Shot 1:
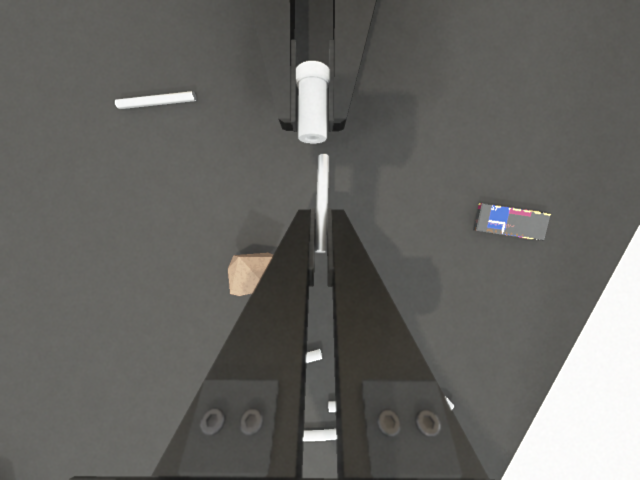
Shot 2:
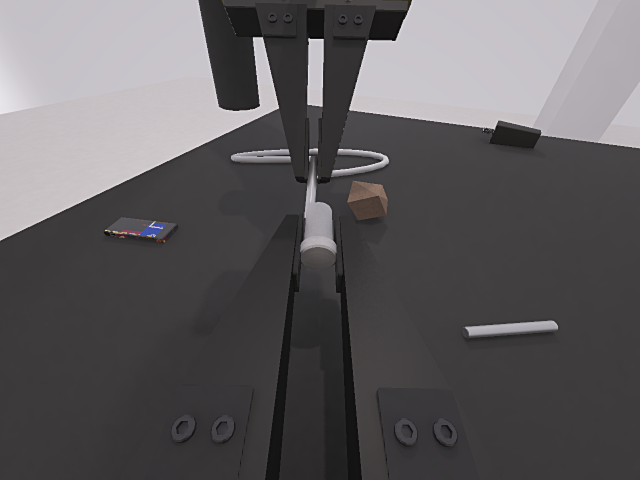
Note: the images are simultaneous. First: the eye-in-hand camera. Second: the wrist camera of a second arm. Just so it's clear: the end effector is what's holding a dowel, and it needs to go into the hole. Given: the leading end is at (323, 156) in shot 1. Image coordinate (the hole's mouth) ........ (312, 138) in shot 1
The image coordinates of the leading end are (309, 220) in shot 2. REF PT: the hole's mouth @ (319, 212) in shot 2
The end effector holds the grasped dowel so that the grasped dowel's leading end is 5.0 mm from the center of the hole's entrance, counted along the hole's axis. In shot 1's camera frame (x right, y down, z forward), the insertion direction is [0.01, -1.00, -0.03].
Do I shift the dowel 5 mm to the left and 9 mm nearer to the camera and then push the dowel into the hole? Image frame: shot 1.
Not yet. Tilt the dowel's rear end 12.9° further from the camera, pivoting on its leading end. Then make that move, and slide it straight in.
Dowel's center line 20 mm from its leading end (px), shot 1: (322, 196)
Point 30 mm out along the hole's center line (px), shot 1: (312, 207)
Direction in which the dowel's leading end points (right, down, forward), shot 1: [0.04, -0.98, 0.19]
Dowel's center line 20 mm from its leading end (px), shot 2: (311, 190)
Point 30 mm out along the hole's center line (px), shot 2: (319, 178)
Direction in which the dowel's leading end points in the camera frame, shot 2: [-0.04, 0.84, -0.53]
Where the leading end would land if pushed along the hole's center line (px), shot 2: (308, 226)
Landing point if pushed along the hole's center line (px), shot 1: (323, 145)
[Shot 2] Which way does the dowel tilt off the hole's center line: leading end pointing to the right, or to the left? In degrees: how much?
1.3° left
